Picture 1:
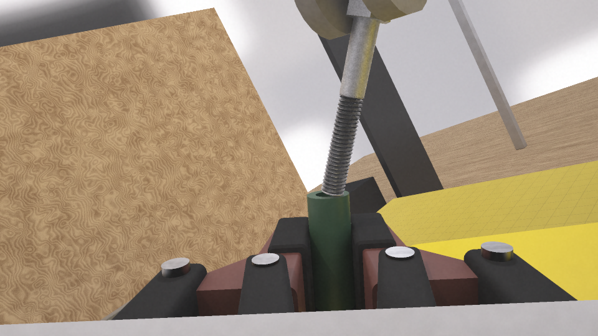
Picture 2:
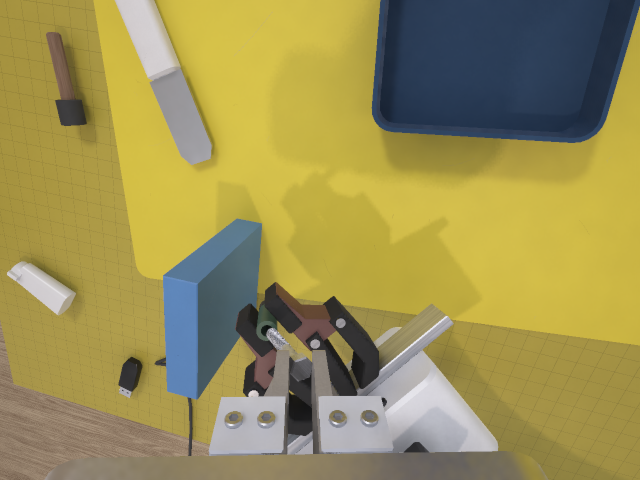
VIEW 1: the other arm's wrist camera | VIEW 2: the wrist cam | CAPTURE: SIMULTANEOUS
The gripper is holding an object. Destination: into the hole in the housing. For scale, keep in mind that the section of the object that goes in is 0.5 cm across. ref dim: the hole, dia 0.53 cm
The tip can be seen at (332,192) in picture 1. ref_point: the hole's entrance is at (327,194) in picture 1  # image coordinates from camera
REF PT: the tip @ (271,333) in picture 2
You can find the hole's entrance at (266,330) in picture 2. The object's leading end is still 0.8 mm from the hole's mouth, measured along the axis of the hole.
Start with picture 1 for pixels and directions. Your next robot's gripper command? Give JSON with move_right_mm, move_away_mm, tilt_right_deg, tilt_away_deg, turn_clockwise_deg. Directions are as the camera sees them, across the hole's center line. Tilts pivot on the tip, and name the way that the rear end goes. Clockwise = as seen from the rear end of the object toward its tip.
{"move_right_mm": -1.0, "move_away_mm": 1.9, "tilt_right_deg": -14, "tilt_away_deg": 9, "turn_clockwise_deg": 0}
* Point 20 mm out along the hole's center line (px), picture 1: (321,99)
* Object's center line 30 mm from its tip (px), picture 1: (362,42)
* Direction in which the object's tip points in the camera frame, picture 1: [-0.16, 0.94, 0.30]
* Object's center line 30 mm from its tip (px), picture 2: (294,360)
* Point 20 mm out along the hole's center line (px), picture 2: (265,350)
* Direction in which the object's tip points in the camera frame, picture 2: [-0.39, -0.10, 0.92]
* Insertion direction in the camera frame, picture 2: [-0.11, -0.15, 0.98]
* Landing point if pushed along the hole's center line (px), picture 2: (271,332)
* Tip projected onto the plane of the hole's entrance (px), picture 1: (332,195)

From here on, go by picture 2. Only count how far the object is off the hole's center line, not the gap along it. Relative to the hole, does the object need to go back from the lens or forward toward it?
Forward toward the lens, 1 mm.

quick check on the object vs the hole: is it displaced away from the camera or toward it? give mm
away from the camera, 1 mm
